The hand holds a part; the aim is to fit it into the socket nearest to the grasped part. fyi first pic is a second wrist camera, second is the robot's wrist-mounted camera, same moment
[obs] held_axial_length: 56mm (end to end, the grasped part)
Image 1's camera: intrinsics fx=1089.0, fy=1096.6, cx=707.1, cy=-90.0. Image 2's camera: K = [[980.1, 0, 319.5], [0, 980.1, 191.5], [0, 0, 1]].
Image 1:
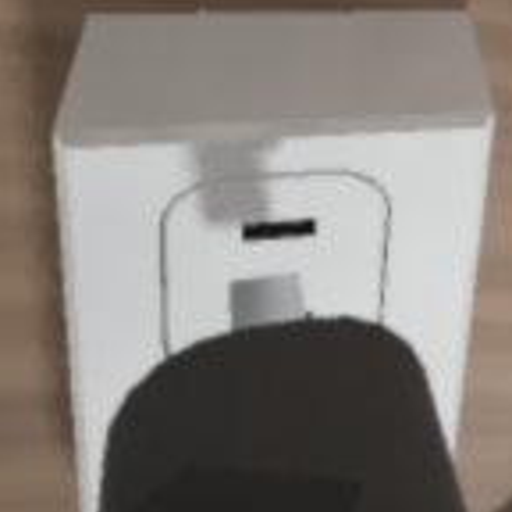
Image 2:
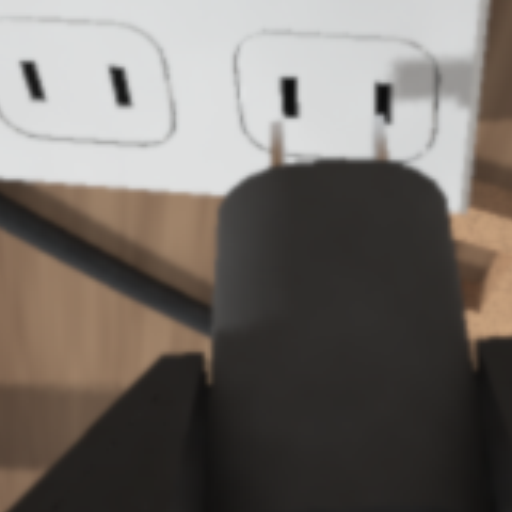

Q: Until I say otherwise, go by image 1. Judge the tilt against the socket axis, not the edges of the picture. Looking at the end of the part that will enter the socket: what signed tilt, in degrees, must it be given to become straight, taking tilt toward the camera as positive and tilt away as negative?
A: 10°

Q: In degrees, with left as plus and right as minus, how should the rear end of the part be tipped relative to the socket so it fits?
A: +4°

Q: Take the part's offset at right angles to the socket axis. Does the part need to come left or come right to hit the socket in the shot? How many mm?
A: Right, 1.2 mm
